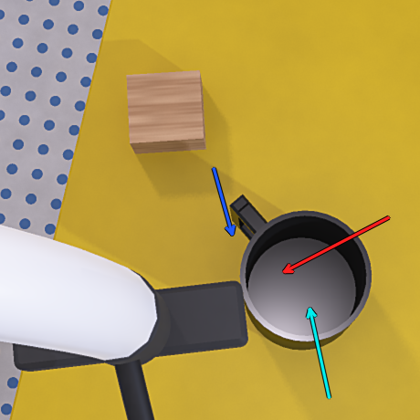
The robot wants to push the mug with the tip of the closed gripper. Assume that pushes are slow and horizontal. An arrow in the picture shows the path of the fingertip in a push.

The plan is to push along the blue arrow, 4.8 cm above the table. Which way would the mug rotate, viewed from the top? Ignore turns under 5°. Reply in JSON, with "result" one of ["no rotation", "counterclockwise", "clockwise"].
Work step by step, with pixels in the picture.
The push goes from [213, 168] to [232, 234].
In the picture, it goes mostly down.
The center of mass is at [297, 279].
The push's line passes left of the center of mass.
Pushing down, left of the center of mass, turns it counterclockwise.
Answer: {"result": "counterclockwise"}
